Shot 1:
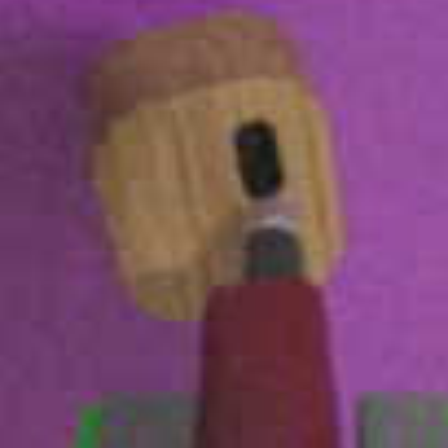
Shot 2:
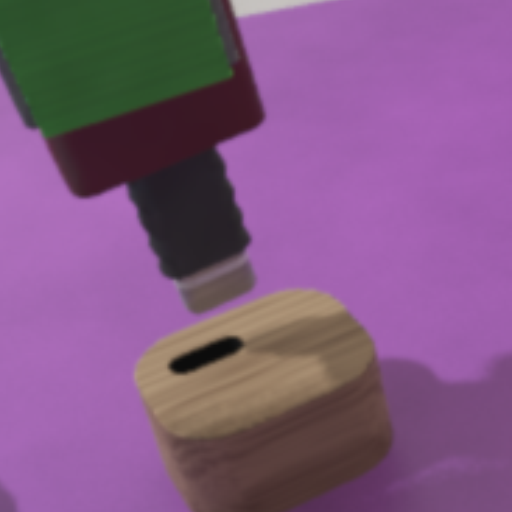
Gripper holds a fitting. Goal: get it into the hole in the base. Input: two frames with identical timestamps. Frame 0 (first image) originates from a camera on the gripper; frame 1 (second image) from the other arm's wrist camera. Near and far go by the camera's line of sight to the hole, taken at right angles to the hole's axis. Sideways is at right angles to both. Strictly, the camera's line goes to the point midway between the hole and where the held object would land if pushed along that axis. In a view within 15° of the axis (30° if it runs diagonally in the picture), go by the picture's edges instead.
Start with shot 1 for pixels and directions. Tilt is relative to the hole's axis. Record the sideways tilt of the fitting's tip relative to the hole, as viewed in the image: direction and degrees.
Right, 9.0°

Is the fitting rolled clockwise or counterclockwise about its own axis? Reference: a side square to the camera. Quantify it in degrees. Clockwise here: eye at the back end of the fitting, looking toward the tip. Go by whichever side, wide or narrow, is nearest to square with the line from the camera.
counterclockwise, 6.7°

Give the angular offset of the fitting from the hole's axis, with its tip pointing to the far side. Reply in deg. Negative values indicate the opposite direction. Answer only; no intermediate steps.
7.0

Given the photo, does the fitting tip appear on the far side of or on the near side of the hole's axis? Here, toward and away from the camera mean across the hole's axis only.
far side
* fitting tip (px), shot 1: [276, 236]
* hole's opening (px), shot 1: [258, 160]
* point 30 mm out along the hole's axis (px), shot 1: [310, 319]
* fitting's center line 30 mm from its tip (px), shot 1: [277, 398]
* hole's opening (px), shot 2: [206, 355]
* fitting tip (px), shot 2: [221, 293]
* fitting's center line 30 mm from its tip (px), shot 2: [159, 133]
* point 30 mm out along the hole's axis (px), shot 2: [153, 179]
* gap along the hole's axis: 9 mm
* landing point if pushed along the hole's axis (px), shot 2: [235, 343]
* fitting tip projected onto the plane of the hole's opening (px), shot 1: [262, 191]
